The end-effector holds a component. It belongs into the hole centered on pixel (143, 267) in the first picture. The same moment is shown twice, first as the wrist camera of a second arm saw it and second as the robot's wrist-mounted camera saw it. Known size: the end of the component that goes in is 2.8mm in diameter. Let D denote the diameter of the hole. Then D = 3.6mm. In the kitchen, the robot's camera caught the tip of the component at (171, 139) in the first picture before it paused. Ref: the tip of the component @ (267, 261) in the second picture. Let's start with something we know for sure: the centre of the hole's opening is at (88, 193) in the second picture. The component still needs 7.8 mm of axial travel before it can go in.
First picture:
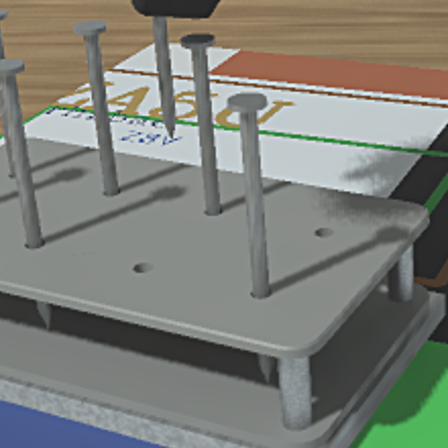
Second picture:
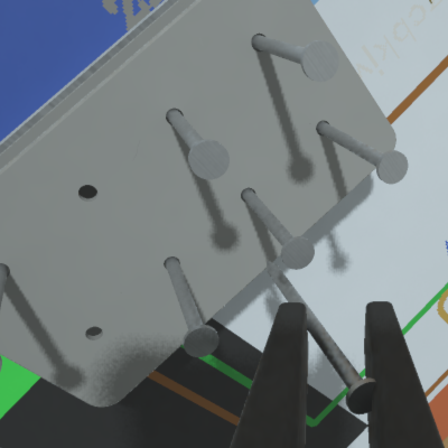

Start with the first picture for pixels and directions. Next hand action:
Shift the component 7.8 mm left and 38.0 mm toward the camera. Then slide it straight in.
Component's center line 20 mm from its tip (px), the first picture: (161, 43)
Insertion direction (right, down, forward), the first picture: [0.02, 0.91, 0.42]
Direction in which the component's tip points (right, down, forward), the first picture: [0.02, 0.91, 0.42]
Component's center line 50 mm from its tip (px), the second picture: (359, 390)
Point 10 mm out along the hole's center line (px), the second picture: (89, 209)
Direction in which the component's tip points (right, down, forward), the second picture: [-0.43, -0.41, 0.80]
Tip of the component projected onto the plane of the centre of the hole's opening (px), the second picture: (257, 248)
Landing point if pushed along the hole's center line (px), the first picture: (175, 174)
